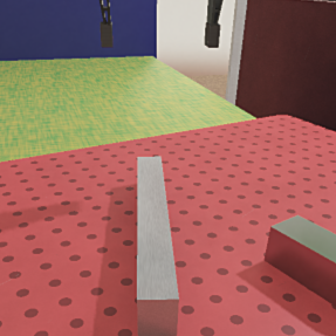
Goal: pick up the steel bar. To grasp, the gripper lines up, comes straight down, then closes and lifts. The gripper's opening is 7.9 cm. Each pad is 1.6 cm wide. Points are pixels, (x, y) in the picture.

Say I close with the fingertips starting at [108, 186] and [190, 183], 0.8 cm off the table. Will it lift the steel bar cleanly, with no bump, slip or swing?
No.
